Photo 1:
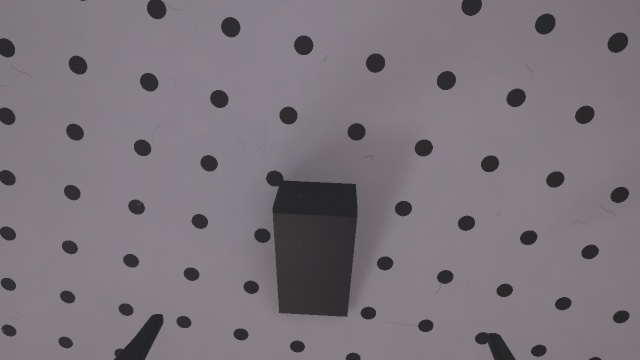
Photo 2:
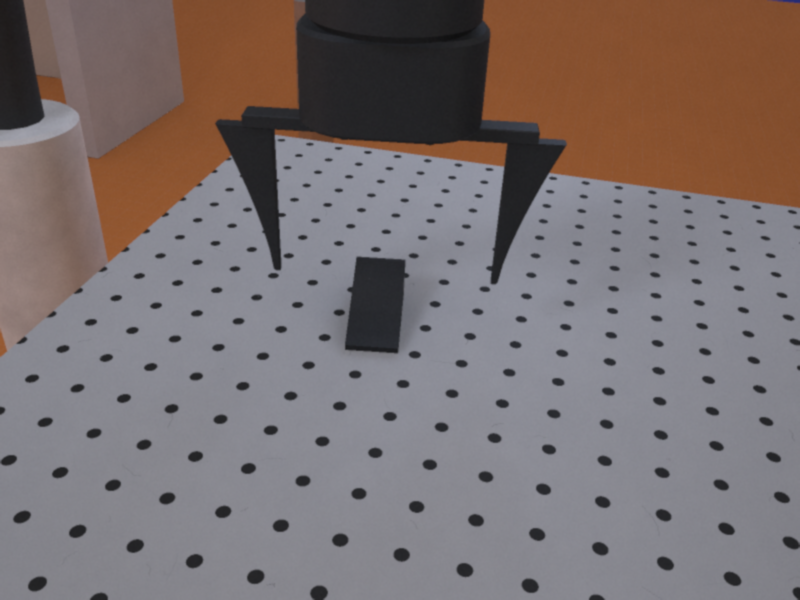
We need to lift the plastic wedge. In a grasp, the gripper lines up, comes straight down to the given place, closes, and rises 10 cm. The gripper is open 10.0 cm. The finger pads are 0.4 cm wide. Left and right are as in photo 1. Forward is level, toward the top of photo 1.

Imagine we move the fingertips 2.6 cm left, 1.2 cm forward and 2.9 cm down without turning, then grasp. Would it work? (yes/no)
yes

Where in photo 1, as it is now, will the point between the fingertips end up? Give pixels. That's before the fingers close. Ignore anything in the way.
(254, 243)

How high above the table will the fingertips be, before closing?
0.3 cm
